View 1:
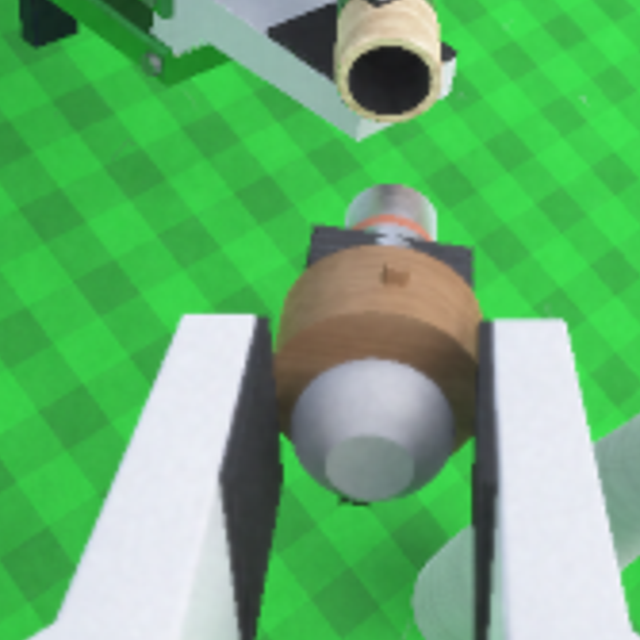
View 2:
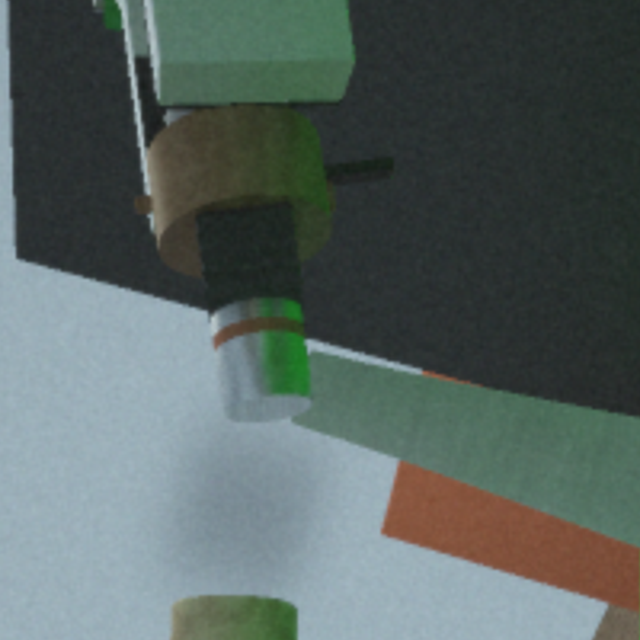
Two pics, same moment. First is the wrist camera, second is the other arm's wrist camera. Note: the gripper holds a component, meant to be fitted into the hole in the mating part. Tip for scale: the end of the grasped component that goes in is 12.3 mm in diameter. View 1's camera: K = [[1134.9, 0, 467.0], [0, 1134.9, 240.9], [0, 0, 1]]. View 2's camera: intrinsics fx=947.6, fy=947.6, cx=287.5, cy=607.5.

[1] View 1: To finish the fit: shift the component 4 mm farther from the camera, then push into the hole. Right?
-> No. That move goes the wrong way. Tilt the component's rear end 4° right and 9° farther from the camera, pivoting on its tip. Shift the component 4 mm closer to the camera. Then push it straight in.
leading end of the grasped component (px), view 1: (391, 220)
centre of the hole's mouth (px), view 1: (389, 81)
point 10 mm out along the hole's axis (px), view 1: (391, 122)
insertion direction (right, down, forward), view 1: [-0.07, -0.68, 0.73]
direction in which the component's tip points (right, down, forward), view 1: [-0.01, -0.55, 0.83]
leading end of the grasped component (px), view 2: (268, 409)
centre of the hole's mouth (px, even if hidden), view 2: (234, 605)
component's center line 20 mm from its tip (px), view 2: (248, 264)
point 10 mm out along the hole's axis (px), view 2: (236, 529)
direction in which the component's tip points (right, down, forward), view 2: [0.14, 0.99, -0.08]
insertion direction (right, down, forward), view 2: [-0.01, 0.98, -0.18]
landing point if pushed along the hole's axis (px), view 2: (265, 606)
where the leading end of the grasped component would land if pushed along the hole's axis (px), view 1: (387, 102)

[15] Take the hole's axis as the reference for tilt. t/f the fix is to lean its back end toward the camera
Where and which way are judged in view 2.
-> false

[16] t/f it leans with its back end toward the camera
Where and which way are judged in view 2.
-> true
